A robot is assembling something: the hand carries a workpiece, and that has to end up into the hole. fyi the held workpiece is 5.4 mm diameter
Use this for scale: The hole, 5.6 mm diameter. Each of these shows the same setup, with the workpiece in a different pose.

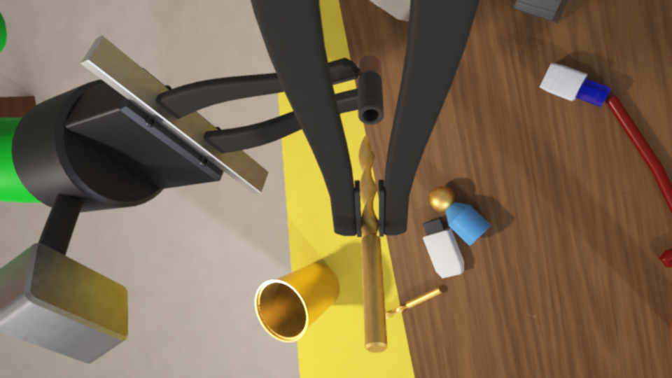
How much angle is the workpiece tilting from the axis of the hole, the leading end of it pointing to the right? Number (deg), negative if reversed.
-1
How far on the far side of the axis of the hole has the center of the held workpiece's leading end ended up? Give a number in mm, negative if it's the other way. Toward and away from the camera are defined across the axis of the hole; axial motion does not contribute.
2.5
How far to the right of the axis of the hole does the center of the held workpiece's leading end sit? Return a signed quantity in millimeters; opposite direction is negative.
-1.9
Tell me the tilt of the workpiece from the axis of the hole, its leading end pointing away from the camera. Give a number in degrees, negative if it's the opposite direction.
2

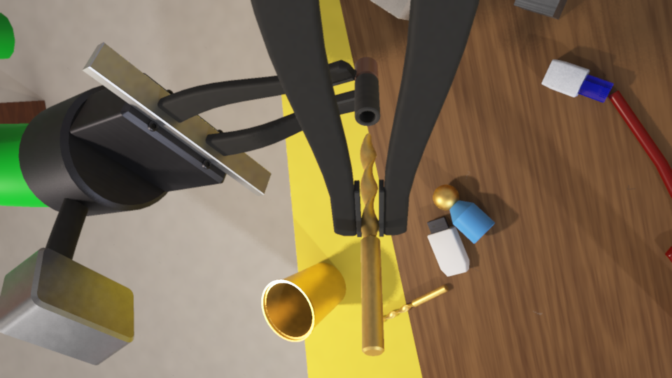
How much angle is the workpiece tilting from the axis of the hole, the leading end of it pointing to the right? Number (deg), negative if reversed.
0
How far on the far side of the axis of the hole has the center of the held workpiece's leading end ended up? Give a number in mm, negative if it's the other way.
0.0
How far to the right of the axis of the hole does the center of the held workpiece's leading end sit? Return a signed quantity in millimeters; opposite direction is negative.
0.0
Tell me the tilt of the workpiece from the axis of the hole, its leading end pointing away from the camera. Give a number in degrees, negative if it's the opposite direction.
-1
